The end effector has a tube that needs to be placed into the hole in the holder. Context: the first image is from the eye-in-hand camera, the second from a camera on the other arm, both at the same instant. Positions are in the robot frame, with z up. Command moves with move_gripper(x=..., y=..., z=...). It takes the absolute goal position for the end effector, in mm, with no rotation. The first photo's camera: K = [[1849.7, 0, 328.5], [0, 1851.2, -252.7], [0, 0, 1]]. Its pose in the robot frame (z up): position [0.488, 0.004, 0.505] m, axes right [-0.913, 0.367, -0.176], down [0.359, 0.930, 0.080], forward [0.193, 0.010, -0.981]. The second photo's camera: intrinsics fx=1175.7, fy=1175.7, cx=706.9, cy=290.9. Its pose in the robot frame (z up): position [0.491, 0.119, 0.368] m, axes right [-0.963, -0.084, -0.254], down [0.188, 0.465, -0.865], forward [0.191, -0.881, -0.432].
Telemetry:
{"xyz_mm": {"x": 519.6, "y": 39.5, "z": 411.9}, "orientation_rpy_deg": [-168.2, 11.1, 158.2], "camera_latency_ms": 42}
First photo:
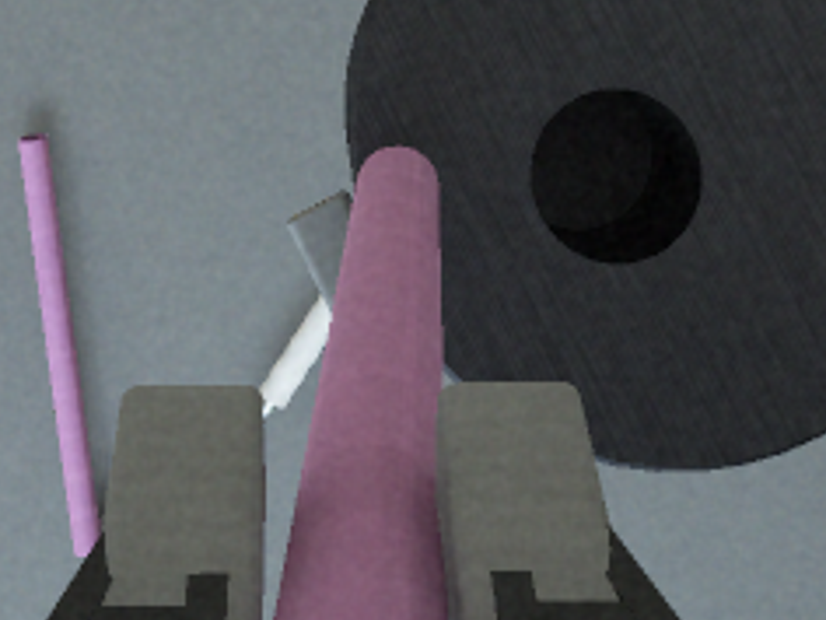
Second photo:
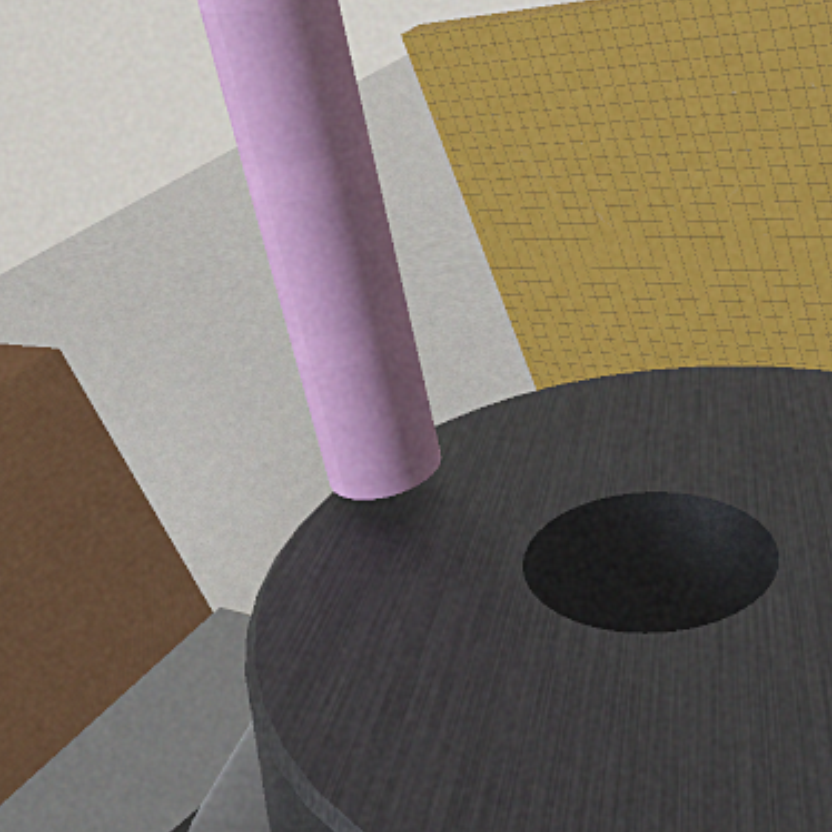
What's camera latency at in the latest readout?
42 ms
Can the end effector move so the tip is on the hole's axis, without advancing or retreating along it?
move_gripper(x=498.9, y=46.8, z=407.7)
